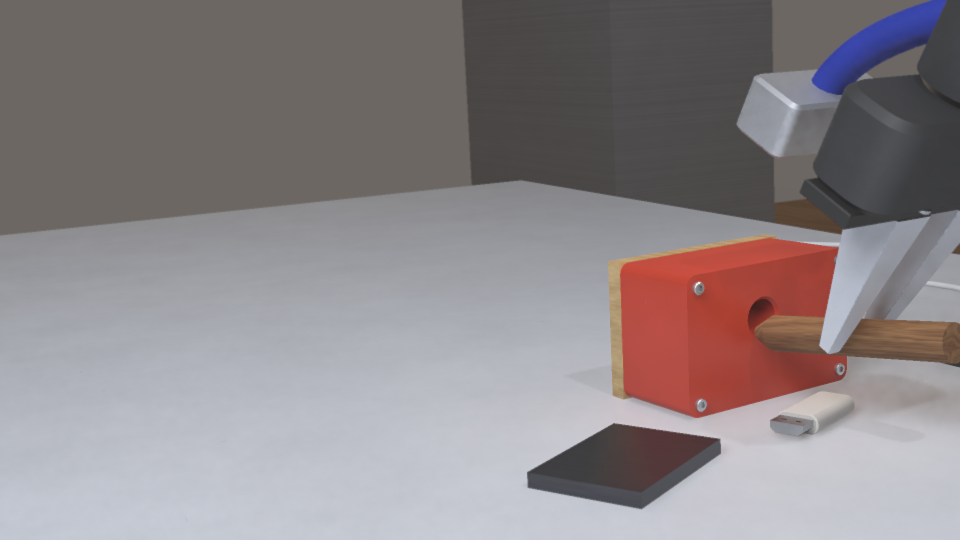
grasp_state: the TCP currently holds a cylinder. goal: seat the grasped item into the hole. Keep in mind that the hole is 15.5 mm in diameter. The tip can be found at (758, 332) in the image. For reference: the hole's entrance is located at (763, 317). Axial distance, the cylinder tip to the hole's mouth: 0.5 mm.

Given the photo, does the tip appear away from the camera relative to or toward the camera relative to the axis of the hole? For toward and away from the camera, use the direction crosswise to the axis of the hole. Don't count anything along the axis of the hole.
toward
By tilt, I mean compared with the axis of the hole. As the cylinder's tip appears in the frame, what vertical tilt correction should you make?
Tip tilted up
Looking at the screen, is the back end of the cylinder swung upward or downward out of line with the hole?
upward
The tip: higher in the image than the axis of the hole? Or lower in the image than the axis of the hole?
lower
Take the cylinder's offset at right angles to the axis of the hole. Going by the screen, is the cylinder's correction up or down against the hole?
The correction is up on the screen.
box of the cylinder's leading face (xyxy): [754, 325, 763, 338]
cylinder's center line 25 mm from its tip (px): (806, 334)
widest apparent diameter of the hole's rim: 37 px
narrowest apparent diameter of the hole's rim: 26 px
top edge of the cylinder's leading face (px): (759, 325)
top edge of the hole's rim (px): (767, 299)
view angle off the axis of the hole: 46 degrees
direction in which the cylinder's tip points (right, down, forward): [-0.58, 0.00, 0.82]
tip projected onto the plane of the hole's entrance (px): (758, 332)
